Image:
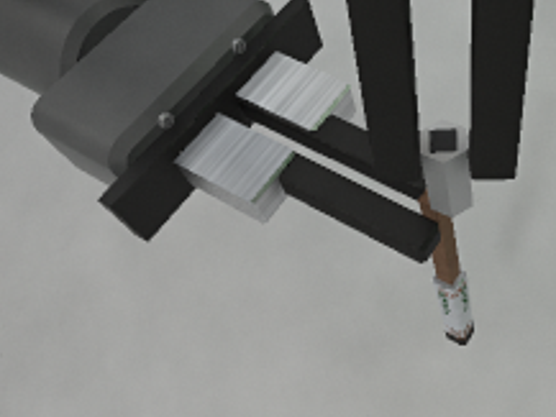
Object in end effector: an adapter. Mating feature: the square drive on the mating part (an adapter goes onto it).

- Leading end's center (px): (451, 198)
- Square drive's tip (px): (432, 194)
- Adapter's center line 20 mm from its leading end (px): (444, 153)
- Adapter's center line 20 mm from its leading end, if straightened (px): (445, 153)
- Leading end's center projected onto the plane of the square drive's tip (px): (452, 202)
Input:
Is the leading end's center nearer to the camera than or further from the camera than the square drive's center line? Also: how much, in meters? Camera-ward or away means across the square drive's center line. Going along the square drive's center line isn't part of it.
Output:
Nearer, 0.004 m
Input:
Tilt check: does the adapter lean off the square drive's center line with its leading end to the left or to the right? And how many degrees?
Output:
0 degrees
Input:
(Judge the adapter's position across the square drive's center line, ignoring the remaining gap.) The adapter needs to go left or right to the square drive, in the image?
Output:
Left
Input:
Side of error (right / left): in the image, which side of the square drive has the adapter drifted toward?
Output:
Right
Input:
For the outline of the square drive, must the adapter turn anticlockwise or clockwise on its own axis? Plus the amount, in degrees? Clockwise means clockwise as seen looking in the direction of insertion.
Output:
Clockwise, 32 degrees
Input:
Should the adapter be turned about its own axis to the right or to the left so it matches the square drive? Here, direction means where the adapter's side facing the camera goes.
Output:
Left
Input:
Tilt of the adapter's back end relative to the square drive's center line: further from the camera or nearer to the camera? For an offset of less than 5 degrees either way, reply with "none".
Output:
none
